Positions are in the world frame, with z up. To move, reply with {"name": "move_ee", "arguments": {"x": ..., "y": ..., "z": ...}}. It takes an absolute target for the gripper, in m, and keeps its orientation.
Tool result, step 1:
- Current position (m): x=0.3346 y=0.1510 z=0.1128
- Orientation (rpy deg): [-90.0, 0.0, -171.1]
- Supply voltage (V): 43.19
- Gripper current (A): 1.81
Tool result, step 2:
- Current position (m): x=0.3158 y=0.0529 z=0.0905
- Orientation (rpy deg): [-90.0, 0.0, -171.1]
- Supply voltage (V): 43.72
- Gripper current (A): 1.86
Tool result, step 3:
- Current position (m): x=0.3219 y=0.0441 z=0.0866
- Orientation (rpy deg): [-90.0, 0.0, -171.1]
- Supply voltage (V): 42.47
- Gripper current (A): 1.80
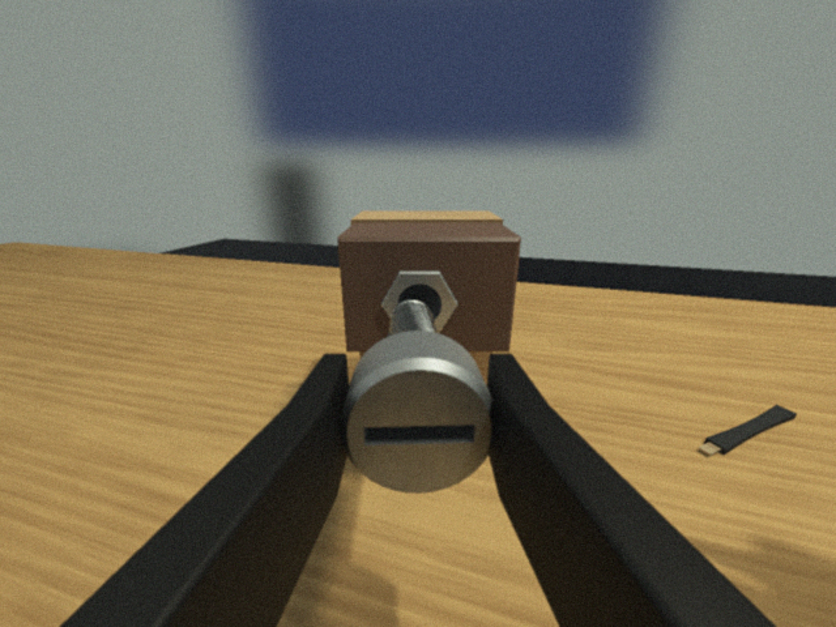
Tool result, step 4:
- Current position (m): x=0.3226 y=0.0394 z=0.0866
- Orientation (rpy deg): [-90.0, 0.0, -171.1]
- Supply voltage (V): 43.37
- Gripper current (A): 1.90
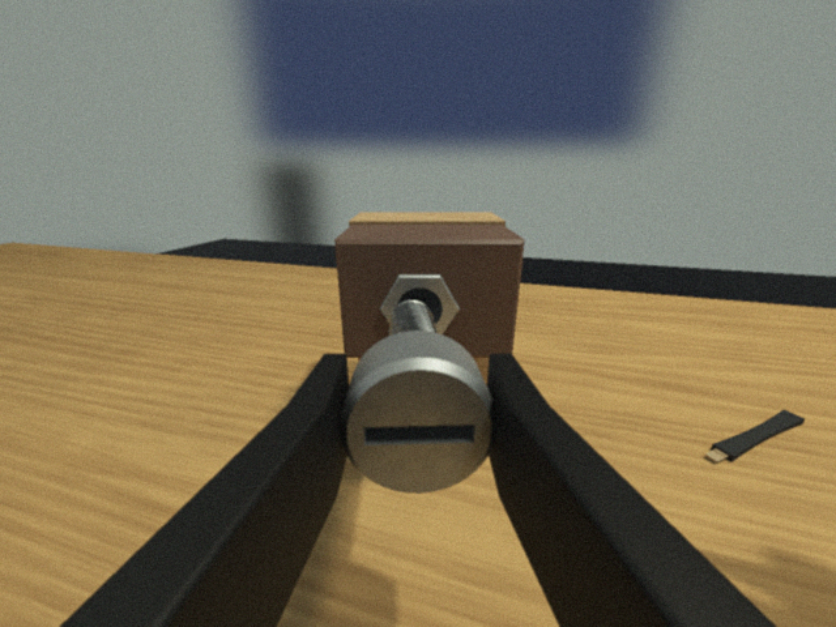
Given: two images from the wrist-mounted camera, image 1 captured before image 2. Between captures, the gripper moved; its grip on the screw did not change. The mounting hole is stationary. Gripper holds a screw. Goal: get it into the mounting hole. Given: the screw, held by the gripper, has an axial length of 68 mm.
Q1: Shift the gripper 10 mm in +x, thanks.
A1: {"name": "move_ee", "arguments": {"x": 0.3326, "y": 0.0394, "z": 0.0866}}
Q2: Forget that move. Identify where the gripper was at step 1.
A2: x=0.3346 y=0.1510 z=0.1128
